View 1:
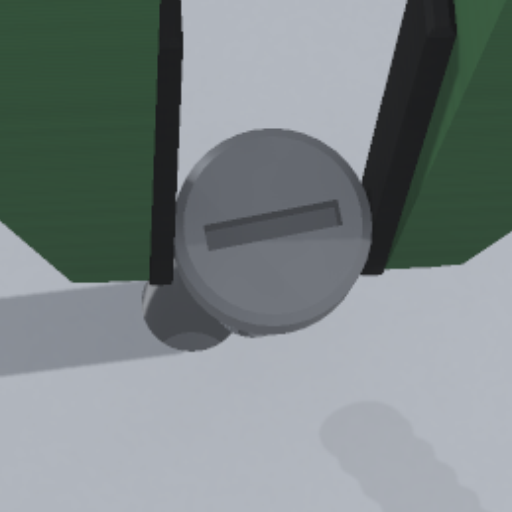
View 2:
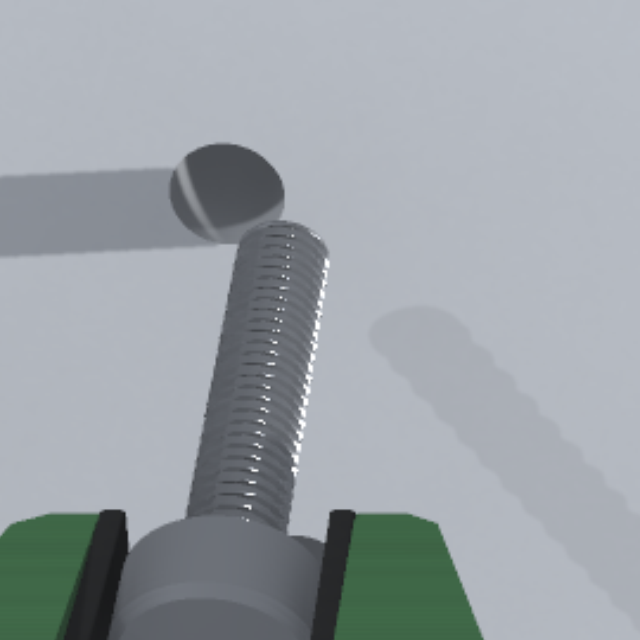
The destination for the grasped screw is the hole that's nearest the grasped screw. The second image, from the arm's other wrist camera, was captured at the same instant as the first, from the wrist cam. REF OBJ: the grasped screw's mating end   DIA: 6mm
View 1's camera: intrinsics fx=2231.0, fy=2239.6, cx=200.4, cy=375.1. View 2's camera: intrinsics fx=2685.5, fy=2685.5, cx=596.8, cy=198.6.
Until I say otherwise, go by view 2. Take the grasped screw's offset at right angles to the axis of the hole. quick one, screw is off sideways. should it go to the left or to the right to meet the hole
to the left

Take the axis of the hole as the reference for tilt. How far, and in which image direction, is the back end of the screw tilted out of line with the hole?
3° to the right

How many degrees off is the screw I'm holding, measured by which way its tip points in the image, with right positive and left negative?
-3°

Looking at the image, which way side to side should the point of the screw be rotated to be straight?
Right

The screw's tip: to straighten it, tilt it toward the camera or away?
Away, by 10°.
